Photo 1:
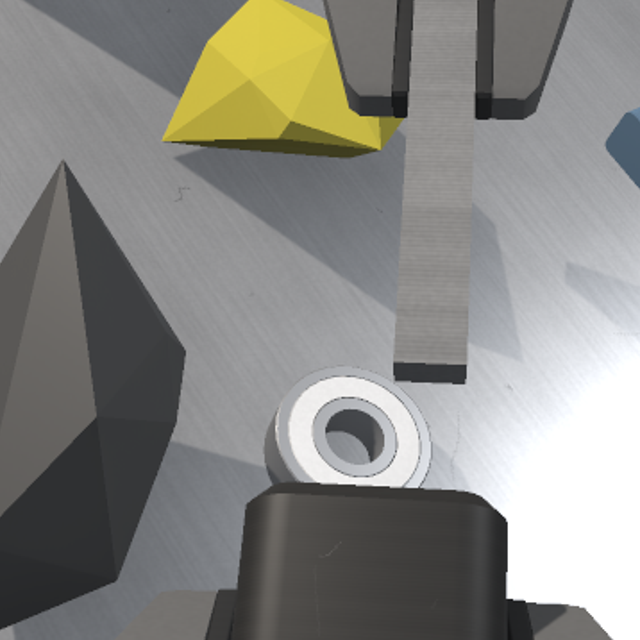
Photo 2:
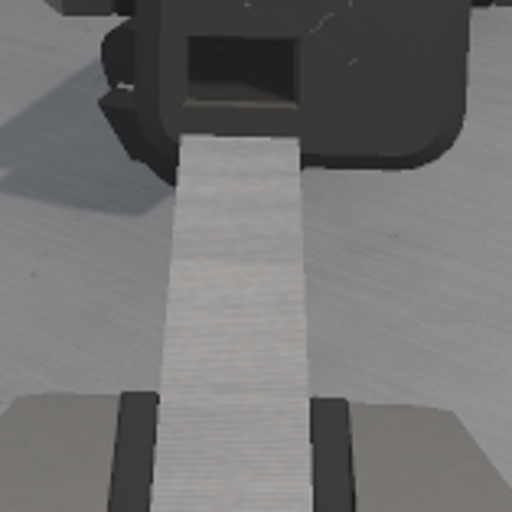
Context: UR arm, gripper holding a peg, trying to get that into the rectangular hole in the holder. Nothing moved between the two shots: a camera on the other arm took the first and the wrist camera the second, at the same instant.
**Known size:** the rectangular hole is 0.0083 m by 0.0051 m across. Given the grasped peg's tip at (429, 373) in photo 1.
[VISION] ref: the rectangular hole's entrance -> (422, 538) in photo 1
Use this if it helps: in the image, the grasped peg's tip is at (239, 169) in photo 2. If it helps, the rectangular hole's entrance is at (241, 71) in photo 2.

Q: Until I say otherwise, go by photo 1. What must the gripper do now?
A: It's lined up and straight, so push it straight in.
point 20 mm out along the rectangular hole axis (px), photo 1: (430, 368)
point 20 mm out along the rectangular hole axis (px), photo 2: (239, 172)
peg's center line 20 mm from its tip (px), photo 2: (236, 294)
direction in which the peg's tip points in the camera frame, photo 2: [0.06, -0.27, 0.96]
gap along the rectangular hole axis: 19 mm
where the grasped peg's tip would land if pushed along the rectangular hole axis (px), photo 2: (241, 71)
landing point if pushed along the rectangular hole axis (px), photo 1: (422, 538)
